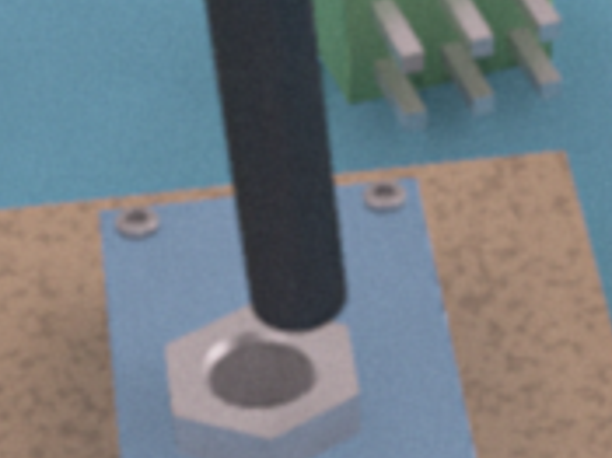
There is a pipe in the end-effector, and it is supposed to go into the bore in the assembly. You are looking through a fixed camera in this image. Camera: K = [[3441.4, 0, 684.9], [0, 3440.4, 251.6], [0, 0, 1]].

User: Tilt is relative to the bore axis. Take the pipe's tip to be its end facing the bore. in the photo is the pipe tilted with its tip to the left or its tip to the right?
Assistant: right

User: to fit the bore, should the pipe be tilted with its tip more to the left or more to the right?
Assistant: left

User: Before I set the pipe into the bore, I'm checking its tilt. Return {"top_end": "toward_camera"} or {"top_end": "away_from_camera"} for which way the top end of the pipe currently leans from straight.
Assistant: {"top_end": "toward_camera"}

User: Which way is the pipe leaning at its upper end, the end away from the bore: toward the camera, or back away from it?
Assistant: Toward the camera

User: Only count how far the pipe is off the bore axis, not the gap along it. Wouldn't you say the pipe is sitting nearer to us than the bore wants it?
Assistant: Yes

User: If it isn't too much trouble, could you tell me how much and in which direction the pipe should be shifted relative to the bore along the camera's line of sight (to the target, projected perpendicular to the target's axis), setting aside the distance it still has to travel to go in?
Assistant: 1.3 mm away from the camera

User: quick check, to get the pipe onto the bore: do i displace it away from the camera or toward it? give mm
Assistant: away from the camera, 1.3 mm

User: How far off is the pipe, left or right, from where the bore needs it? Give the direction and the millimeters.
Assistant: 5.8 mm right
